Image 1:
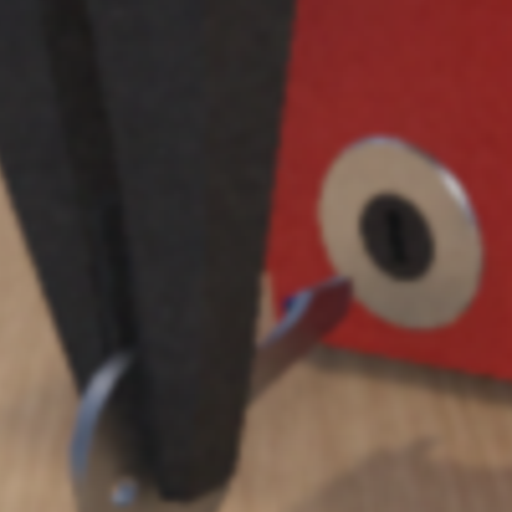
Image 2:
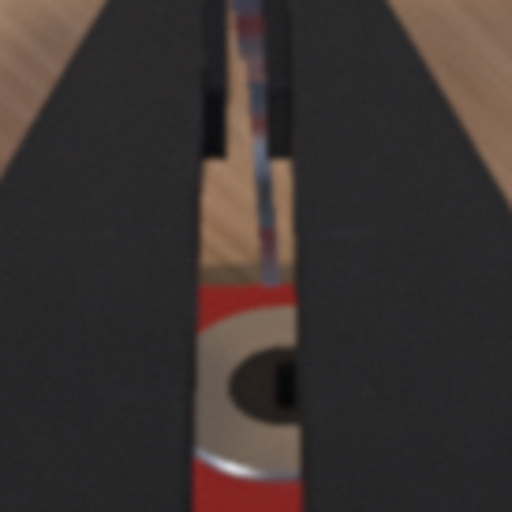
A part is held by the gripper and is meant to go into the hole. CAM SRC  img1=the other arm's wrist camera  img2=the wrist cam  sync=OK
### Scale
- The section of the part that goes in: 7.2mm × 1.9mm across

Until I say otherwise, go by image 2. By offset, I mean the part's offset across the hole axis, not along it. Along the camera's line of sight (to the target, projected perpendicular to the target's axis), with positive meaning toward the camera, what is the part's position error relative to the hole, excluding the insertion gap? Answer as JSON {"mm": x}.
{"mm": -1.5}

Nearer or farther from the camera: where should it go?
nearer

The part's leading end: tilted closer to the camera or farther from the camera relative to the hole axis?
closer

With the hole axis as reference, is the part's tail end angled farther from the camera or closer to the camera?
farther

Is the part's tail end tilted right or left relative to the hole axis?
left

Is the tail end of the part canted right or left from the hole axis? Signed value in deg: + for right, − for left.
-3

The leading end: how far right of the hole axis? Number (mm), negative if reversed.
-1.4

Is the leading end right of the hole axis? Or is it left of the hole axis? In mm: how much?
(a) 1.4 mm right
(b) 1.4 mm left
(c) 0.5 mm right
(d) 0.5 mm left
b

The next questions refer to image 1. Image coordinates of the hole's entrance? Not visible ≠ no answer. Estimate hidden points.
(396, 237)

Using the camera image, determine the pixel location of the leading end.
(347, 282)

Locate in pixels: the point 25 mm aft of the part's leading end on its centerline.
(238, 379)

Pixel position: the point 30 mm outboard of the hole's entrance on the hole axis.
(257, 317)

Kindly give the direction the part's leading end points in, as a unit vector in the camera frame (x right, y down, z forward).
[0.55, -0.58, 0.60]

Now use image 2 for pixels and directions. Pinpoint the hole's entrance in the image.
(286, 384)

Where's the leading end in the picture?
(271, 281)

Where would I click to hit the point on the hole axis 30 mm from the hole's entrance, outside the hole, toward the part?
(281, 160)

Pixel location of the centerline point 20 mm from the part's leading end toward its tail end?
(259, 115)

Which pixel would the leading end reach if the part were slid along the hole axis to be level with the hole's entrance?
(273, 376)

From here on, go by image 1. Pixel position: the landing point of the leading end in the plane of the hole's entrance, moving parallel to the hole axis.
(405, 248)
